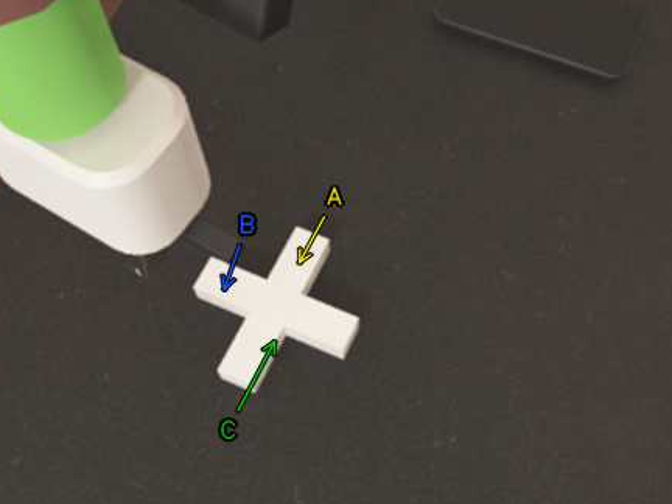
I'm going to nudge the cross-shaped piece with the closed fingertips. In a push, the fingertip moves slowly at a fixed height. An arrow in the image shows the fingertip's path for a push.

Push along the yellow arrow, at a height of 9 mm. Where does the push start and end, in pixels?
From [324, 216] to [299, 262]

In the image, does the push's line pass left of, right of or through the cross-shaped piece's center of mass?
Through it

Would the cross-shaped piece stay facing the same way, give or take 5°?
Yes
